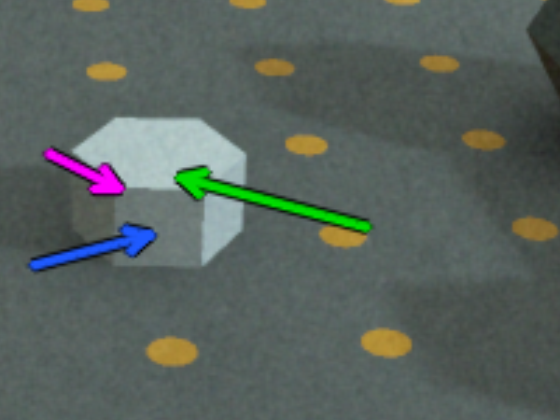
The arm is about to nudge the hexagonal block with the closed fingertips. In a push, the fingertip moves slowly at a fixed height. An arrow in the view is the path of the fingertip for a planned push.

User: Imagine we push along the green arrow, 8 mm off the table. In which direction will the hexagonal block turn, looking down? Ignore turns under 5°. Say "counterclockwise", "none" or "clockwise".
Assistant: counterclockwise

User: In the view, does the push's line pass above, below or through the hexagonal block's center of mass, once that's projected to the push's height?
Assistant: Above it

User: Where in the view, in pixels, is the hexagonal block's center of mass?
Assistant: (157, 190)

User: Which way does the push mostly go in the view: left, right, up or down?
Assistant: left

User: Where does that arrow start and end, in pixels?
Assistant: From (366, 226) to (180, 177)
